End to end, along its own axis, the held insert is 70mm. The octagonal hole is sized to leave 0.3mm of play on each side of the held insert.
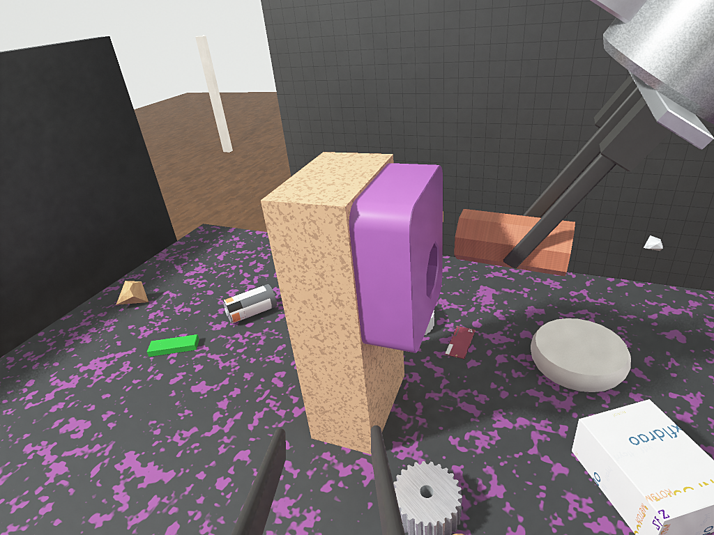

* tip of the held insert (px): (460, 234)
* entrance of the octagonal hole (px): (432, 270)
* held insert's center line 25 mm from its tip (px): (497, 239)
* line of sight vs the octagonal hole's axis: 79°
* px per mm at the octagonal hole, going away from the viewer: 0.3
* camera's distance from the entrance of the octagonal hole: 29.8 cm
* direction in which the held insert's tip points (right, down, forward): [-0.92, -0.16, 0.37]
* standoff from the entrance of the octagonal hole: 10 mm
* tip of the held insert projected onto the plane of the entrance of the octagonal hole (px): (445, 232)
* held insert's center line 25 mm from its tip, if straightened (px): (497, 237)

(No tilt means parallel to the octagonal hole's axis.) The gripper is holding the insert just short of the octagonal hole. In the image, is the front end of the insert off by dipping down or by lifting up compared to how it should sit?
up

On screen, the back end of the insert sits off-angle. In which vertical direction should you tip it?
Up

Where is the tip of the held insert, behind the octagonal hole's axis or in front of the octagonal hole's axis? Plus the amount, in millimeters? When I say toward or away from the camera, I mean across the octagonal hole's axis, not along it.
Can't tell exactly from this view: probably between 23 mm behind and 37 mm behind. I'd look again from closer, or from another side.
